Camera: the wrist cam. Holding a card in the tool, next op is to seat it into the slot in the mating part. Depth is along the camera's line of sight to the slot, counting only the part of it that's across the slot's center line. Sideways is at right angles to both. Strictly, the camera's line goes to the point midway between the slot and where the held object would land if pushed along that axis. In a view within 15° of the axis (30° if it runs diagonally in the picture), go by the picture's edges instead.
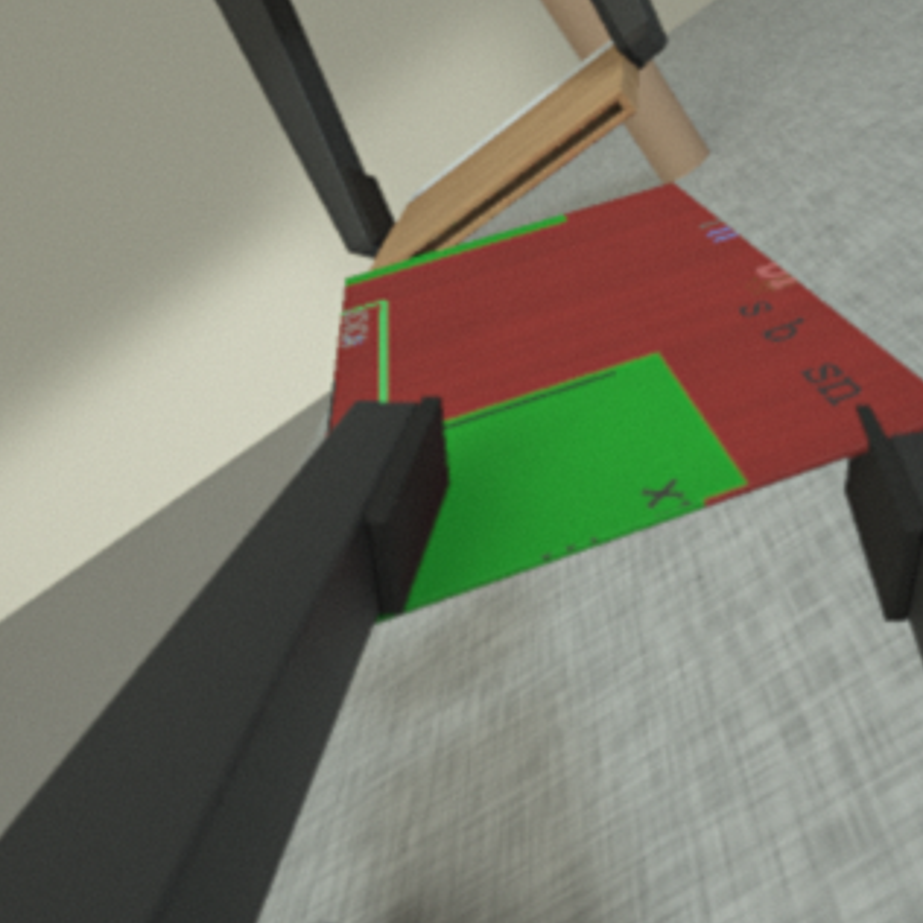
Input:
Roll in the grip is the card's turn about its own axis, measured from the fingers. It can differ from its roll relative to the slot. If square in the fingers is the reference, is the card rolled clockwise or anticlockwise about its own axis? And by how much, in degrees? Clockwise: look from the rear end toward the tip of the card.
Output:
14° anticlockwise

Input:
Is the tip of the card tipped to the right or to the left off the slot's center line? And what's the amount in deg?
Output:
11° left

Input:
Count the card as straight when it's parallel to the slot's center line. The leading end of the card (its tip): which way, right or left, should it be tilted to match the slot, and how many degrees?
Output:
Right, 11°

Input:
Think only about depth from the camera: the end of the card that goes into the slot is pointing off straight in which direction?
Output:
Away from the camera

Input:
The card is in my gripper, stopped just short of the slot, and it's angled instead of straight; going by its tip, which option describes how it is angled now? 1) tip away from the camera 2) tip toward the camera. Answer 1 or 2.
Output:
1

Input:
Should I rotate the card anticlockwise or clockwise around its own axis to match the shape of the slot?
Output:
Anticlockwise

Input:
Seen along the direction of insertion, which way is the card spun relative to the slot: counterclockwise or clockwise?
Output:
It's spun clockwise.
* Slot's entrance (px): [491, 203]
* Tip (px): [514, 230]
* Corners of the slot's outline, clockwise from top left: [374, 284], [614, 103], [621, 112], [381, 291]
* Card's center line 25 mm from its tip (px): [537, 279]
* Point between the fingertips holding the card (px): [649, 443]
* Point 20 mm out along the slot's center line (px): [470, 256]
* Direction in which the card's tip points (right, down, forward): [-0.28, -0.41, 0.87]
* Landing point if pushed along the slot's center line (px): [521, 210]
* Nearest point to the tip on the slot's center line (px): [483, 223]
